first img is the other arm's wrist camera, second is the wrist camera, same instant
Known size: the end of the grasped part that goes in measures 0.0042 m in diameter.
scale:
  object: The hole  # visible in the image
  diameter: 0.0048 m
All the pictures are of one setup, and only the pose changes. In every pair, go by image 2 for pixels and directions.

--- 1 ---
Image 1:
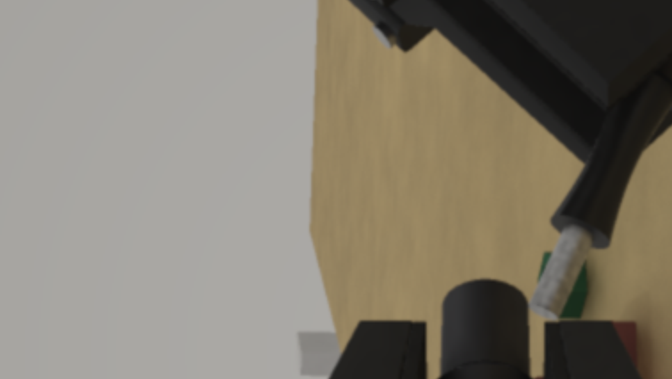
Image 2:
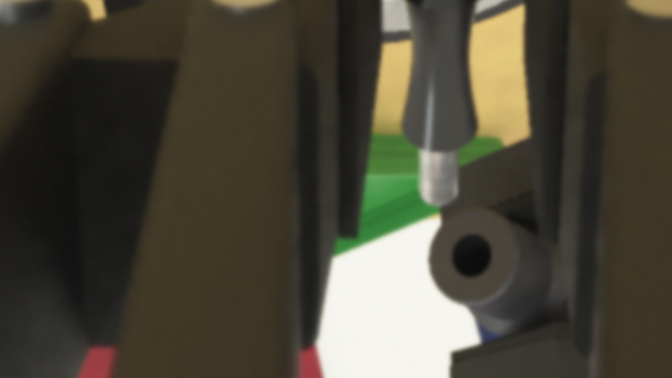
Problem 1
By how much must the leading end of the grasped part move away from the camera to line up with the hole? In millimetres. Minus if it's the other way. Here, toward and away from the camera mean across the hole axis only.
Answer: -6
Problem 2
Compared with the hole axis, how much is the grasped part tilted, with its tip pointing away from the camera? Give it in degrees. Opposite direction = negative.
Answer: 6
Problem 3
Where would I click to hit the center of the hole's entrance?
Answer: (471, 255)
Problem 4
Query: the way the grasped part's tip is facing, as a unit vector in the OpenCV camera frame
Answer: [-0.01, 0.76, 0.65]

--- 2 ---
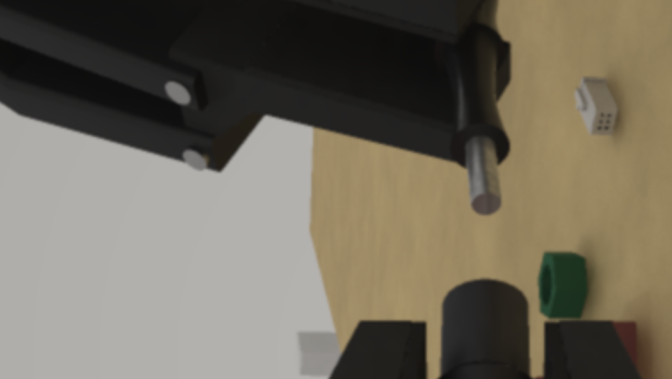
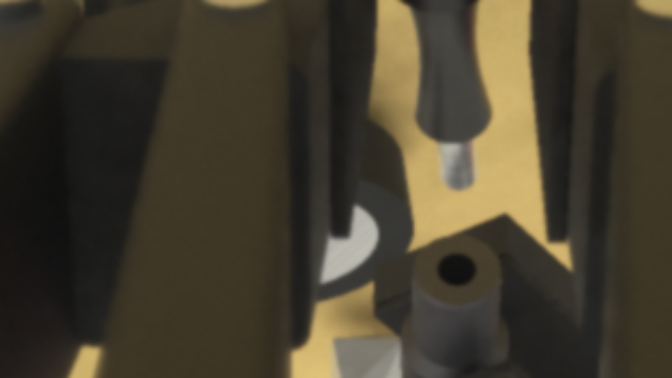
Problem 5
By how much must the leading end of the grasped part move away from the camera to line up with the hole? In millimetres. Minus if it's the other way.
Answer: 0
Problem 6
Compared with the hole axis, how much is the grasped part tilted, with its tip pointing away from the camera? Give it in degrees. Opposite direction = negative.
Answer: 4
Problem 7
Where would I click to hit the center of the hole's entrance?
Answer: (456, 269)
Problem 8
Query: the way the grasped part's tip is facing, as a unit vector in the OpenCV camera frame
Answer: [0.06, 0.72, 0.69]

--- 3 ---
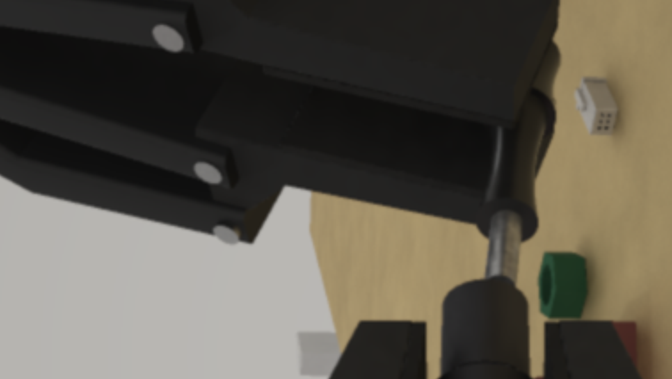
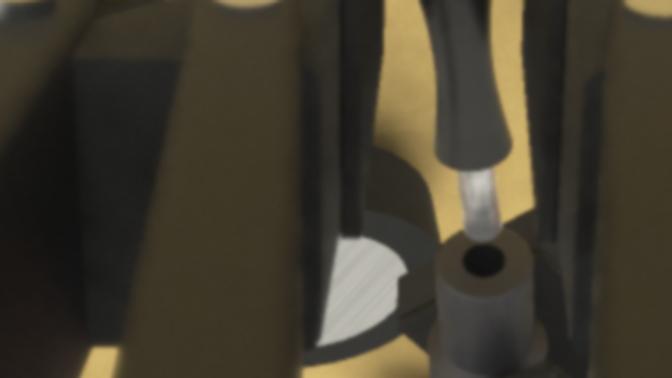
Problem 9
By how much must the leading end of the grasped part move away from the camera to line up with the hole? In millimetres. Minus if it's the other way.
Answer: -2
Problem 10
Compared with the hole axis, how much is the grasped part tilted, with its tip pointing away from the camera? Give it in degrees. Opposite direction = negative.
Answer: -5
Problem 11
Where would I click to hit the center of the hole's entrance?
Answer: (483, 260)
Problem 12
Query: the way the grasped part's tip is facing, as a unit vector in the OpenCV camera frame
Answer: [0.10, 0.86, 0.51]

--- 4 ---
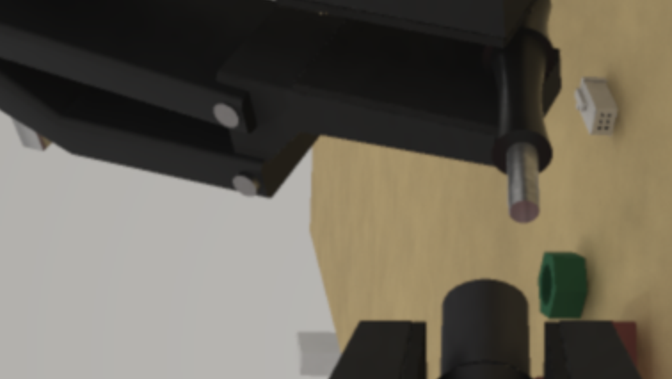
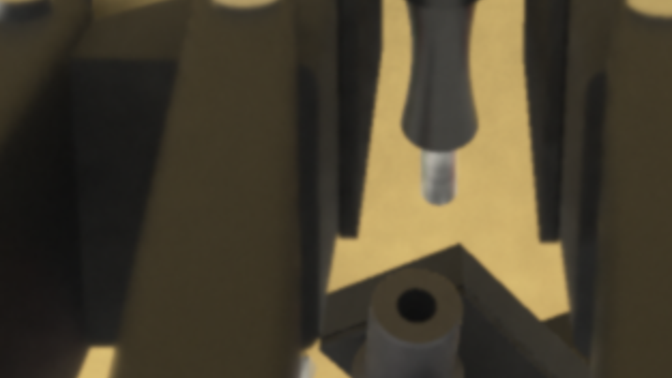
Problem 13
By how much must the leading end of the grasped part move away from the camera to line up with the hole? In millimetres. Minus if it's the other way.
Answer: -5
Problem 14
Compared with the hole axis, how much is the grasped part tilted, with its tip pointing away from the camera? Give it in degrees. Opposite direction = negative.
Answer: 1
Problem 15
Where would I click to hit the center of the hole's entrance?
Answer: (416, 305)
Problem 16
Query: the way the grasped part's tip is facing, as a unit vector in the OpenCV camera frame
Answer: [-0.01, 0.76, 0.65]
